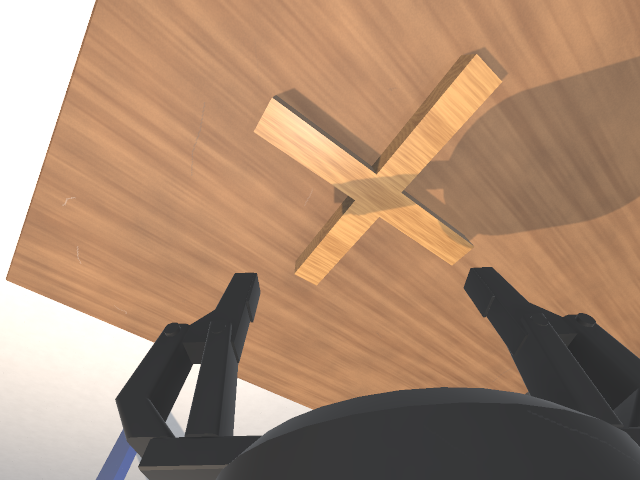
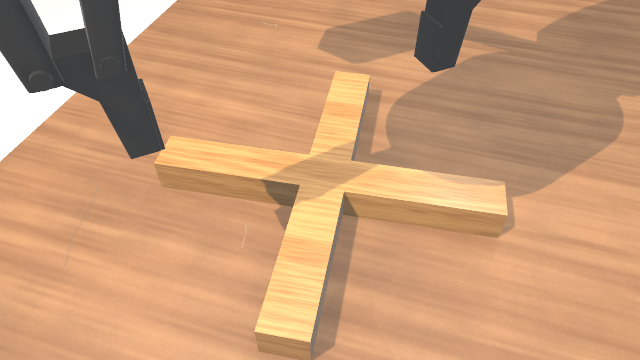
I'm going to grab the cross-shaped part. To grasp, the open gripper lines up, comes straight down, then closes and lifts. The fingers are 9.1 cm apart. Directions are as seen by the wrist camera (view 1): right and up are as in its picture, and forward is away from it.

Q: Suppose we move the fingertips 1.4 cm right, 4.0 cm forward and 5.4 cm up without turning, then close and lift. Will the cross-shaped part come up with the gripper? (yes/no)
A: yes
